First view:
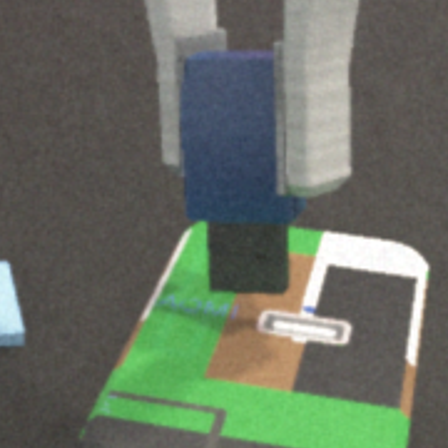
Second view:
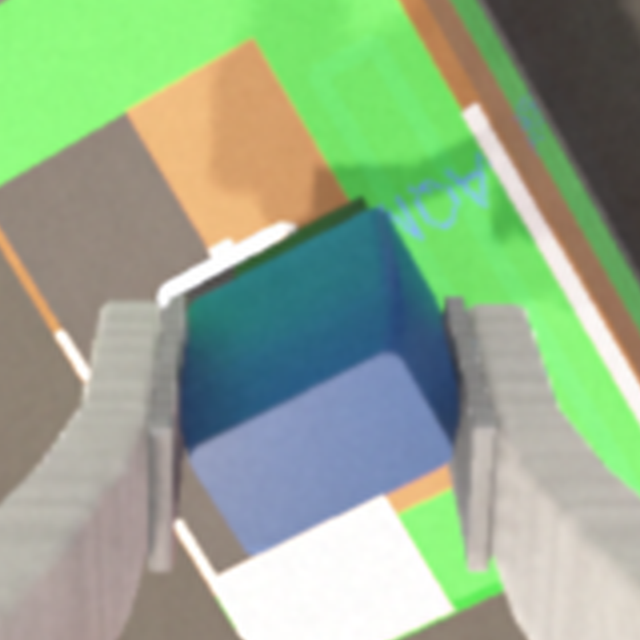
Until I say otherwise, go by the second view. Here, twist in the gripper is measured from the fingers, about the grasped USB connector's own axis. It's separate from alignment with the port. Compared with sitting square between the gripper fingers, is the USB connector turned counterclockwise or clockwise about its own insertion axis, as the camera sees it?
Counterclockwise

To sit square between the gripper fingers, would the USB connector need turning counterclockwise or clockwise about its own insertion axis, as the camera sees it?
Clockwise

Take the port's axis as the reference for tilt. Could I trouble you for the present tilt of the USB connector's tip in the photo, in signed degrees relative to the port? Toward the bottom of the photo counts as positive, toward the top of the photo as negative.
-5°

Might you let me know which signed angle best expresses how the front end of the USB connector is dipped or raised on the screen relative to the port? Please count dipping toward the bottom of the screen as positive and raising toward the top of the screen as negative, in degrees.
-5°

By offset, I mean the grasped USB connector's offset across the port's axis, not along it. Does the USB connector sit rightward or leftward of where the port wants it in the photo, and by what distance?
Rightward, 7.1 mm

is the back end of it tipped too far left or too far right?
right

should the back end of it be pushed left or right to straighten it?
left

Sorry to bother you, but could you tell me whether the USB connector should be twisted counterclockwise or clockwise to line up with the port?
Counterclockwise

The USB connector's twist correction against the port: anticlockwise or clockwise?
The twist correction is anticlockwise.

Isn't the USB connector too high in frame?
Yes

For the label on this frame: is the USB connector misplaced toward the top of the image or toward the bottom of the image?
Top

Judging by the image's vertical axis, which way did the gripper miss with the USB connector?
Up
